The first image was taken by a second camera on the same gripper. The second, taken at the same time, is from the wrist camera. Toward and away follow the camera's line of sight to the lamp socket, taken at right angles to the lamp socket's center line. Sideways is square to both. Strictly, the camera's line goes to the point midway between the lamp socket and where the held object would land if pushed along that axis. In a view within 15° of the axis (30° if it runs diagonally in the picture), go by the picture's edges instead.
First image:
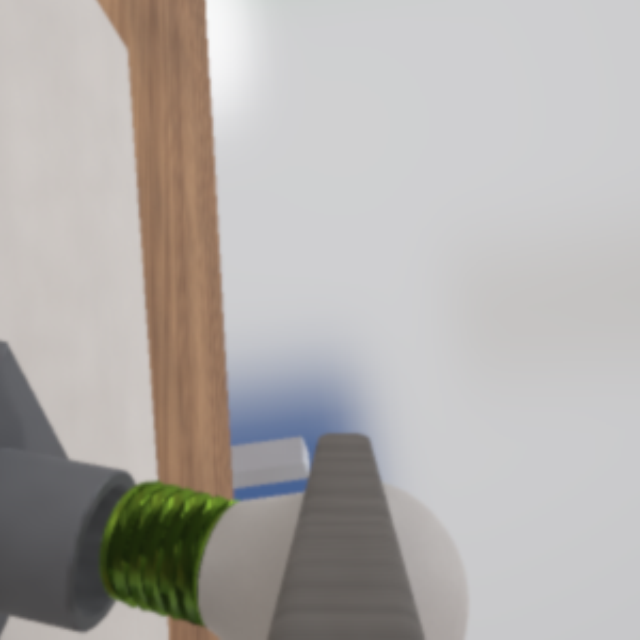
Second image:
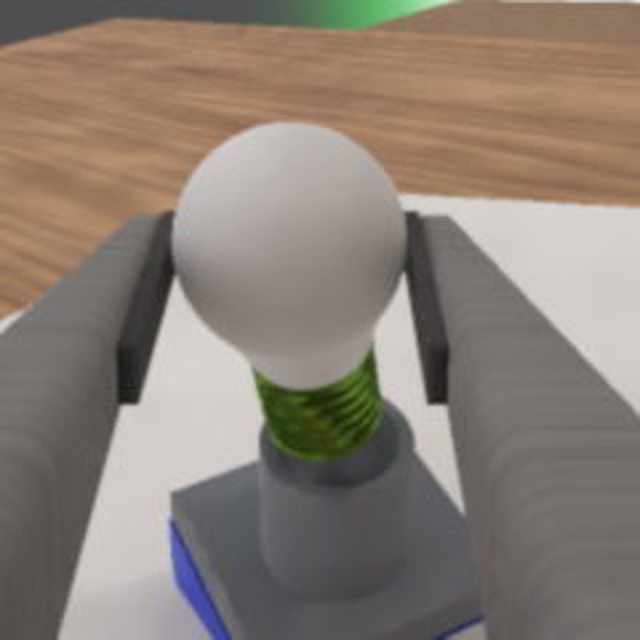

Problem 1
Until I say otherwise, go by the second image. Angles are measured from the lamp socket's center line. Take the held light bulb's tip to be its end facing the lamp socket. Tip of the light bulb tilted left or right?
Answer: Right
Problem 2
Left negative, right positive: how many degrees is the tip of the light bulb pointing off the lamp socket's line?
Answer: 7°
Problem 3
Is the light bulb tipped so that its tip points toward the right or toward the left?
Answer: Its tip points toward the right.
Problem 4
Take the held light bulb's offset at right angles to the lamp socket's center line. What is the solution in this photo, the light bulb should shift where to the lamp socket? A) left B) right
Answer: B
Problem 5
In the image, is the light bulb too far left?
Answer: Yes
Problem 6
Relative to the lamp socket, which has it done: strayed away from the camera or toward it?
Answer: away
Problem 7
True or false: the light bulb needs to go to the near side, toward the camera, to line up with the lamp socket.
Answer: True
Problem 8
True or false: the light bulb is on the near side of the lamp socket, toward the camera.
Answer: False
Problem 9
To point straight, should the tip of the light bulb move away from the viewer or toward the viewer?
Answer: toward
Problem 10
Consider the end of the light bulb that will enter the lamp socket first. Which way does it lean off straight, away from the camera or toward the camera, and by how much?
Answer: Away from the camera, 11°
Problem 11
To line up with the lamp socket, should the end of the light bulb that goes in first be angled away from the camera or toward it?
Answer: toward
